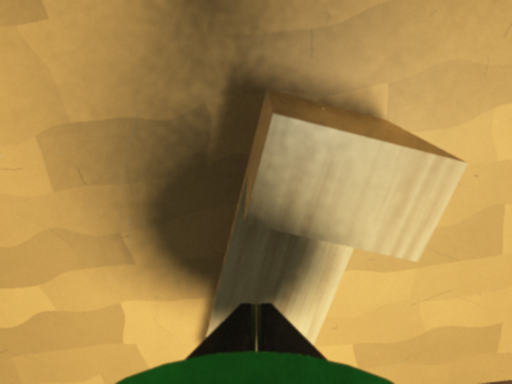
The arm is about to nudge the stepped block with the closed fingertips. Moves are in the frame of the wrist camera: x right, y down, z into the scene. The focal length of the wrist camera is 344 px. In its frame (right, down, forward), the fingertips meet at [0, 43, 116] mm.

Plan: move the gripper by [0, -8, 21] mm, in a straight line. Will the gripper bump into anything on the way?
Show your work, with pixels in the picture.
Path of the gripper's tip: [256, 318] to [256, 278]
Height above the table: 52 mm to 29 mm
Nothing is in the way.
Answer: No.
